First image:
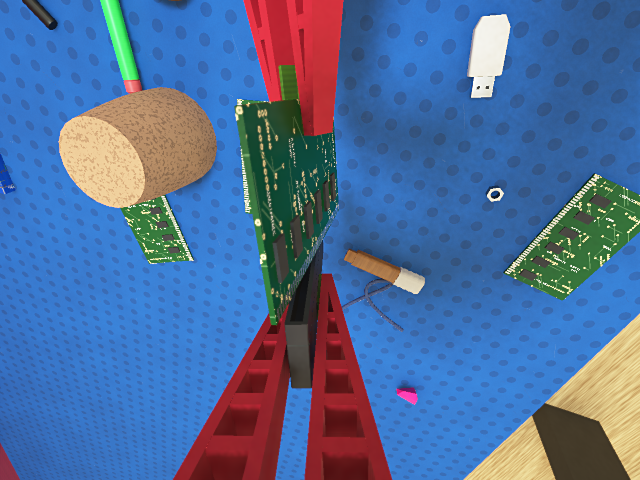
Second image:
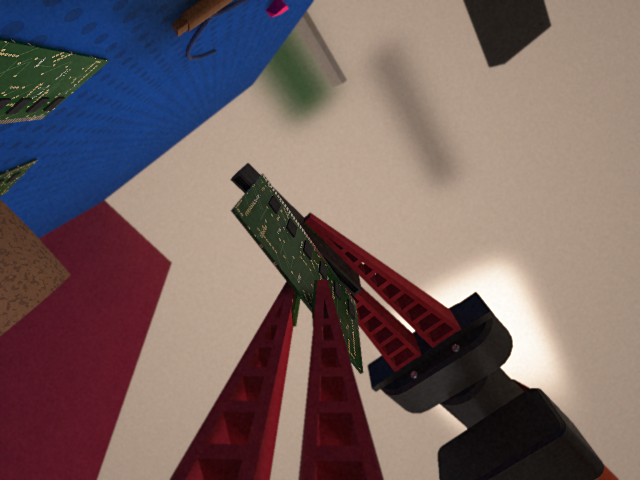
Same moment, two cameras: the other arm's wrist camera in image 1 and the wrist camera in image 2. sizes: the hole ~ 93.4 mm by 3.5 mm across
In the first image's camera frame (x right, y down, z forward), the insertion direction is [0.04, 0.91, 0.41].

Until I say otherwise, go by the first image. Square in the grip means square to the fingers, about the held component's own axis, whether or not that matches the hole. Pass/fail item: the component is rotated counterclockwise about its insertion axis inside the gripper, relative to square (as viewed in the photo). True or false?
True
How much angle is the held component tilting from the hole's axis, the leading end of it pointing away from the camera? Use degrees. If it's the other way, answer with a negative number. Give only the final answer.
0
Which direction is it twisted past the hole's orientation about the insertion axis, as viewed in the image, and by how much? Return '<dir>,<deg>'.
clockwise,11
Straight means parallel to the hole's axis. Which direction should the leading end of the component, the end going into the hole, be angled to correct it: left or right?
left
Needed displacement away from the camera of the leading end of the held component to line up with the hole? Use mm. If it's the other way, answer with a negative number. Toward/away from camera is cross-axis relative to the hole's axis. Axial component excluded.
6.3
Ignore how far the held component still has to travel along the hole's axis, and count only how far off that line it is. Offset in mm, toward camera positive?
6.3 mm
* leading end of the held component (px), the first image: (315, 249)
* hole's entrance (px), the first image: (309, 248)
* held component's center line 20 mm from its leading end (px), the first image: (311, 199)
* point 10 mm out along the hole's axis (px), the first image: (307, 225)
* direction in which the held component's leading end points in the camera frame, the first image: [0.08, 0.91, 0.40]
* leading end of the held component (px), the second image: (312, 243)
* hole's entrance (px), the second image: (300, 238)
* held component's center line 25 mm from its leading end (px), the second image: (309, 266)
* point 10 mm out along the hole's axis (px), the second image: (299, 246)
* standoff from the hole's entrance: 2.3 mm
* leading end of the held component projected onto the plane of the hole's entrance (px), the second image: (312, 242)
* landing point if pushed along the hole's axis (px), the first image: (316, 254)
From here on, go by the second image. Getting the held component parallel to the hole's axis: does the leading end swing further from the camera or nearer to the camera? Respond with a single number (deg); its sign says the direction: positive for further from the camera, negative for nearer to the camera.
1
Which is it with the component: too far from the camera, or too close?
Too far from the camera, 1.3 mm.
